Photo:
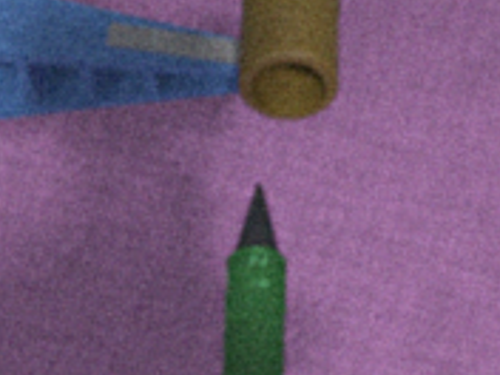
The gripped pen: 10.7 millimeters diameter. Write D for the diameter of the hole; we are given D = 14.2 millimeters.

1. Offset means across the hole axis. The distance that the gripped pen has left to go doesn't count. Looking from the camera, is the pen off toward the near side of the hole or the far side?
Near side
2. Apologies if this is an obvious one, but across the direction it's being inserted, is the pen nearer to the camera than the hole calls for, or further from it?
nearer
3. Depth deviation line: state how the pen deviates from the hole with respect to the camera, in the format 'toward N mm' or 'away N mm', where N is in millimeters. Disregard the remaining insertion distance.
toward 2.4 mm
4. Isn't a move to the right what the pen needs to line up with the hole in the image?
Yes
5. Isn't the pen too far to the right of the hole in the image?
No
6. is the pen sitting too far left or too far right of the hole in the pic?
too far left
